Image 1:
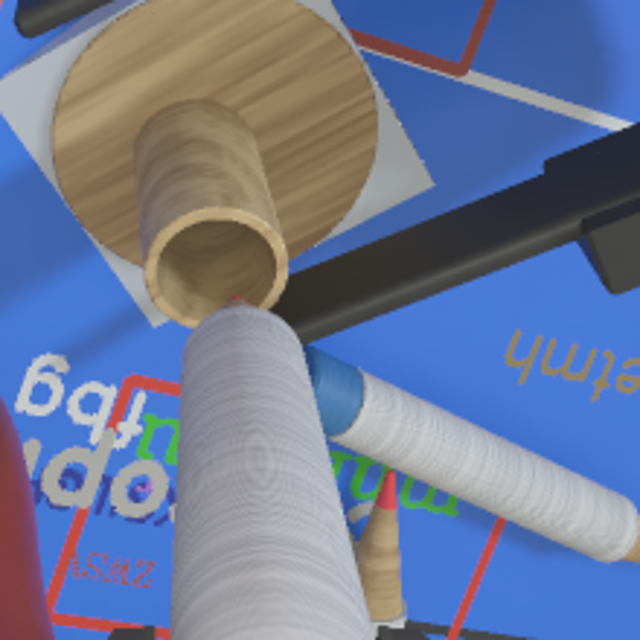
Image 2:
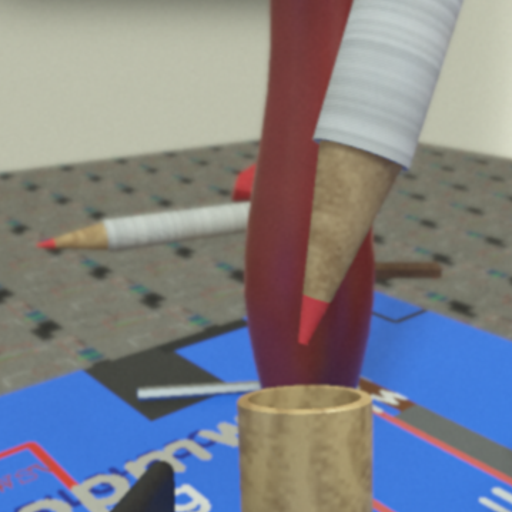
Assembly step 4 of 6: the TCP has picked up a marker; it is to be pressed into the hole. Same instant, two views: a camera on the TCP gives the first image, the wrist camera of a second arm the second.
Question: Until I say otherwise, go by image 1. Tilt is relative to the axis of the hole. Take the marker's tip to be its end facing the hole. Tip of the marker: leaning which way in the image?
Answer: Right

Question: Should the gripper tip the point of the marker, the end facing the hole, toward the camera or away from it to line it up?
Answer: Toward the camera

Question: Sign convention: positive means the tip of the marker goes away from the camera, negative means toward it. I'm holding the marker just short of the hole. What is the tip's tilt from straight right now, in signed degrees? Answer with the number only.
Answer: 18.3

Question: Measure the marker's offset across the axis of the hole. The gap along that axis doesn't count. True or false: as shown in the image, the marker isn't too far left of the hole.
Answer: True

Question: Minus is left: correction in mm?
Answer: -2.6 mm

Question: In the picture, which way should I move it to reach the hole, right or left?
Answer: left
